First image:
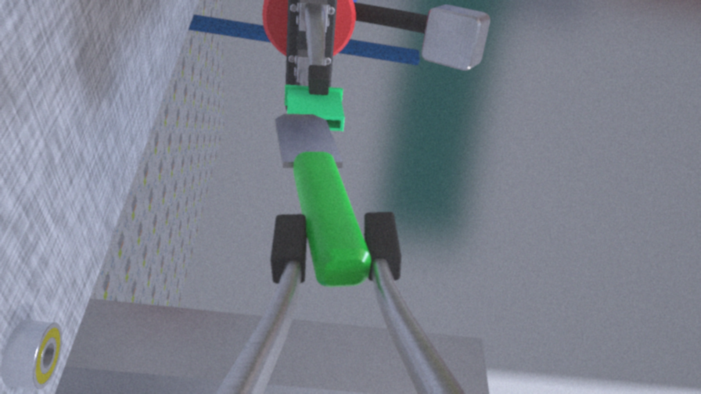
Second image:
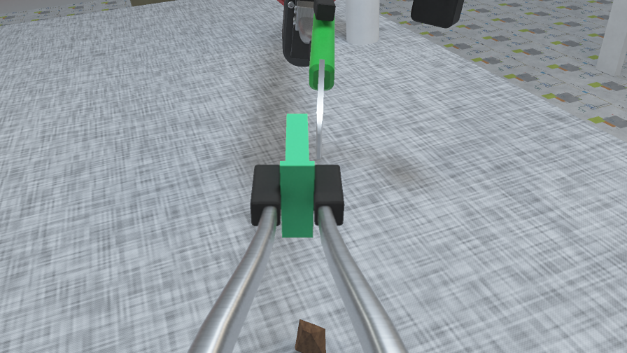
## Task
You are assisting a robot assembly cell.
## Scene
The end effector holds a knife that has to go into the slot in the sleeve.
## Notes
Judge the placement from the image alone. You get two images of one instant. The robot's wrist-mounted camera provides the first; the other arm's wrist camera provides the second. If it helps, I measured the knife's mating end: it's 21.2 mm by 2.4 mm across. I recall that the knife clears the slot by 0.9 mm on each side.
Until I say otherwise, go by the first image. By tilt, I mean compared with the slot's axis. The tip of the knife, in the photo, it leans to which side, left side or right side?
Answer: left
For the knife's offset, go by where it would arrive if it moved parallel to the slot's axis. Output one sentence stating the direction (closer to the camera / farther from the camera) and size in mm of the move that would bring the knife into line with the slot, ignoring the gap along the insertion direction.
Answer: Move it 9.2 mm farther from the camera.
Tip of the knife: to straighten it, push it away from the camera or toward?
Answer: Toward
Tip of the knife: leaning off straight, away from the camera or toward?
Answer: Away
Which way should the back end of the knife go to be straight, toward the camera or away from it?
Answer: Away from the camera, by 3°.
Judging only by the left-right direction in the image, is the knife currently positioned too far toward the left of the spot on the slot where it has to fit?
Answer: Yes
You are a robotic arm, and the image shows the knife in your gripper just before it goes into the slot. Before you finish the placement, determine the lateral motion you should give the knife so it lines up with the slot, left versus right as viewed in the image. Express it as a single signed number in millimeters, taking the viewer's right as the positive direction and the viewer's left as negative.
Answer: +7.3 mm
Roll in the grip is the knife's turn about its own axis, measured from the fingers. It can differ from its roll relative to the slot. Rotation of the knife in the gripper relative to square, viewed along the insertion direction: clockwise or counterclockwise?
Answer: Clockwise
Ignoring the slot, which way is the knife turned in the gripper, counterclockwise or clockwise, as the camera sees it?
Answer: It's turned clockwise in the gripper.
